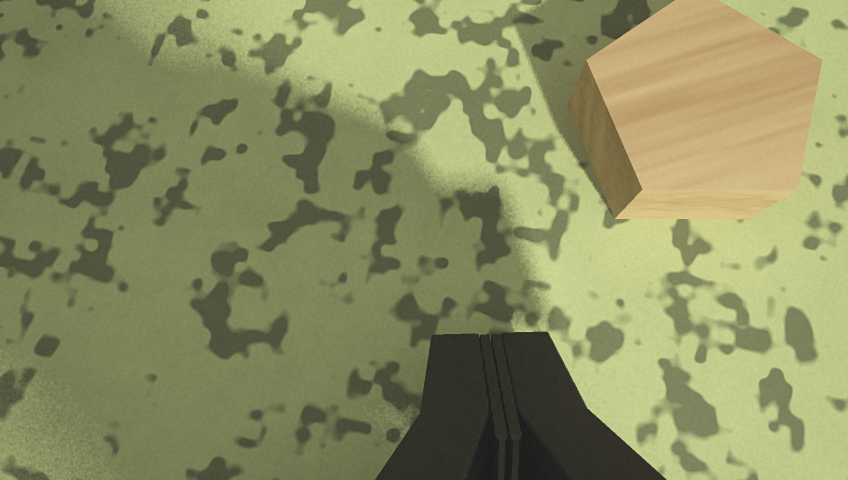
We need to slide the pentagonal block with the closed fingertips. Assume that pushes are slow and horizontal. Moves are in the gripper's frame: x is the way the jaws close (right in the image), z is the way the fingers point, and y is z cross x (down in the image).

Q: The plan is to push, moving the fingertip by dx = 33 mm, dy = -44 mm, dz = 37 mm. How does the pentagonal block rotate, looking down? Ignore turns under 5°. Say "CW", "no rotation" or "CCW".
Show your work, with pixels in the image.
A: The push goes from (489, 376) to (635, 85).
In the image, it goes mostly up.
The center of mass is at (689, 115). Projected to the push's height, it's at (685, 120).
The push's line passes left of the center of mass.
Pushing up, left of the center of mass, turns it clockwise.
Answer: CW
